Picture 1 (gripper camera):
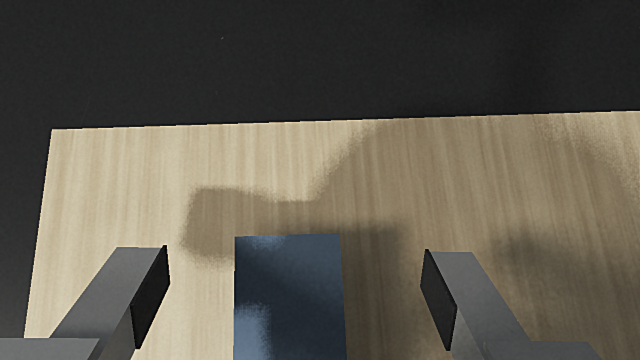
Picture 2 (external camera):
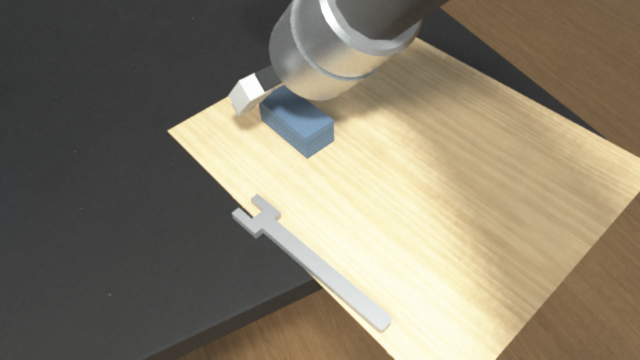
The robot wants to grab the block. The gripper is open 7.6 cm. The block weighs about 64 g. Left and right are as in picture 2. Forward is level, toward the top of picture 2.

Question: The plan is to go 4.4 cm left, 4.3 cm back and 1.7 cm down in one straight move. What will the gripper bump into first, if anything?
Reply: The block
